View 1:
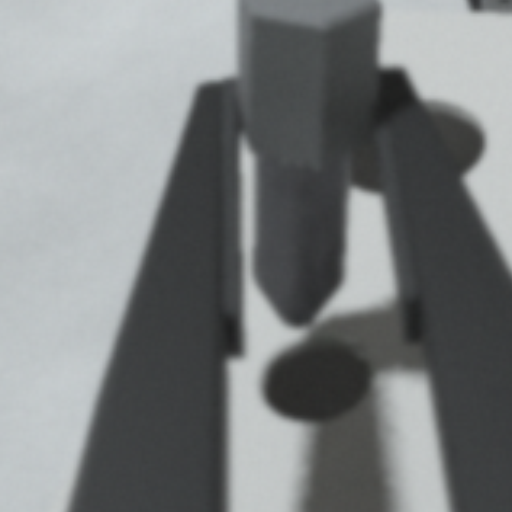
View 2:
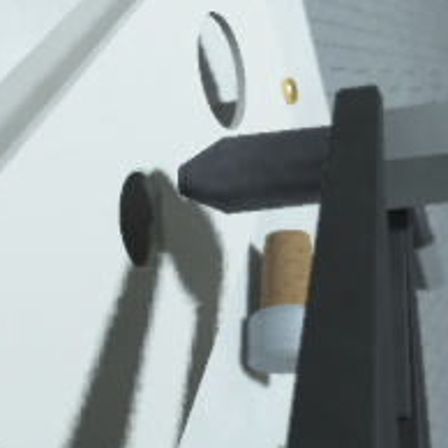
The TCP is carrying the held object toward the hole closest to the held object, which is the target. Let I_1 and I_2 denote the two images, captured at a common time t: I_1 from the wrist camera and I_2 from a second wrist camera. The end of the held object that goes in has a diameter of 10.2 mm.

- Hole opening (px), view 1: [316, 376]
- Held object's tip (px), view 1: [297, 317]
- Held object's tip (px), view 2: [181, 180]
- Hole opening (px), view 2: [144, 218]
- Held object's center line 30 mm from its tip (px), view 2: [398, 155]
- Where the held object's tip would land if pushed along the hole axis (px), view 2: [146, 186]
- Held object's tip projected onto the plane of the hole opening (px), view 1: [304, 350]
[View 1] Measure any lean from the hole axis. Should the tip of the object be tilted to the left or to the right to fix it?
The tip should be tilted to the right.
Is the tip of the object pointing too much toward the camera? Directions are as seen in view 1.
Yes
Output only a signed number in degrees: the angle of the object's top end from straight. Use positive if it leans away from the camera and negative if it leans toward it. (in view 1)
2
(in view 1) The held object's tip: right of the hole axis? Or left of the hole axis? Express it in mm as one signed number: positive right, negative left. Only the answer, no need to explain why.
-0.6
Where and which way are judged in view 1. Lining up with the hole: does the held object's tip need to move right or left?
Right
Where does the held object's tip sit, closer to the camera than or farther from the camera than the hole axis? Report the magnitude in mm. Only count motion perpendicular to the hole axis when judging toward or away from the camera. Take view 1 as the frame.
Farther, 4.3 mm
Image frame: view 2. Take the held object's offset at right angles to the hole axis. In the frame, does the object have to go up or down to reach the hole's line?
It has to go down in the frame.
